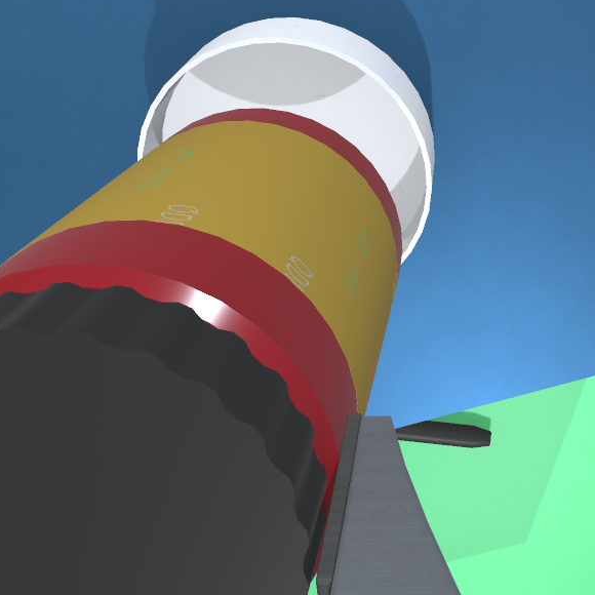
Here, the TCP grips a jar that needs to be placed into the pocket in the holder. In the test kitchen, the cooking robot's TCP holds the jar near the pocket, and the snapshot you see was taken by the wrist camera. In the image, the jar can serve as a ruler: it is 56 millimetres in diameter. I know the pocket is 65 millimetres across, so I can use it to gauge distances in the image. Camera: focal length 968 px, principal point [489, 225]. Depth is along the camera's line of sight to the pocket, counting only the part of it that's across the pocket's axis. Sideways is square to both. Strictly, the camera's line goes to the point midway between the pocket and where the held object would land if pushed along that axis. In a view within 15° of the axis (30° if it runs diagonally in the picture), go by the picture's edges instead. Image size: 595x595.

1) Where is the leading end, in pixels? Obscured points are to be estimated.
[267, 239]

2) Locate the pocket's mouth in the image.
[285, 181]

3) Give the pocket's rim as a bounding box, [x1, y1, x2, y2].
[142, 43, 425, 304]

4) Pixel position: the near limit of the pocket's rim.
[341, 58]

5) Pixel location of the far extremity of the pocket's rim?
[235, 292]

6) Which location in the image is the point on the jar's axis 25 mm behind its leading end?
[237, 286]

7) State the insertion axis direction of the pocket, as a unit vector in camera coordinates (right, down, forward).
[-0.02, -0.42, 0.91]

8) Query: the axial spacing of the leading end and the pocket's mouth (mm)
27

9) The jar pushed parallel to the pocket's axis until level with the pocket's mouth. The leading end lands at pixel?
[289, 190]

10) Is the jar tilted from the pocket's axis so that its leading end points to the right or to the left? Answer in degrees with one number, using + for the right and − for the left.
4

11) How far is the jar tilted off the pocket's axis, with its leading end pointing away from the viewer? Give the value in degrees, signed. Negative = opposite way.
5

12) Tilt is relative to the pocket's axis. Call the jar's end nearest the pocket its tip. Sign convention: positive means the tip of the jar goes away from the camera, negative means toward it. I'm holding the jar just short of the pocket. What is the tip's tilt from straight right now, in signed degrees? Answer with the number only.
5

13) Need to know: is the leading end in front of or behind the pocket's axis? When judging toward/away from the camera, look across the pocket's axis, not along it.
behind

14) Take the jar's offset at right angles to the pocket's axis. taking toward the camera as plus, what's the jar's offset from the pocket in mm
-2 mm
